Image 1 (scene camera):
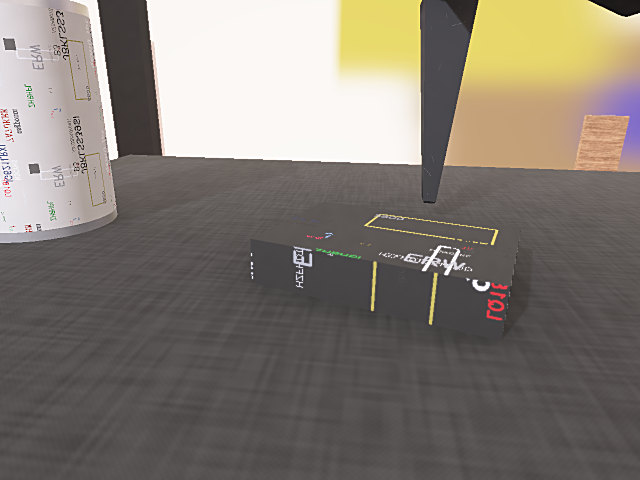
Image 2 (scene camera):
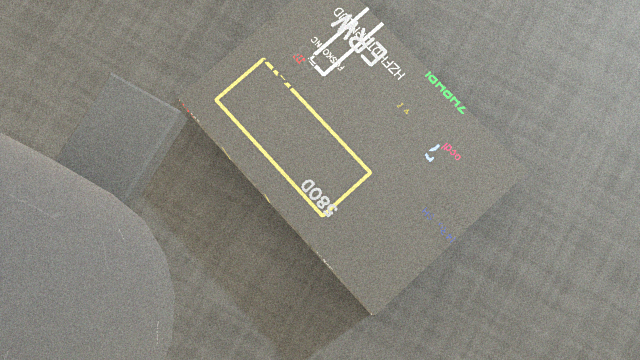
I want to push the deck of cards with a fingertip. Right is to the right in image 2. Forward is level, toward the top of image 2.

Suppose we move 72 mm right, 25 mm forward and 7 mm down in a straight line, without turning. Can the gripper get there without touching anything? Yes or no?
No
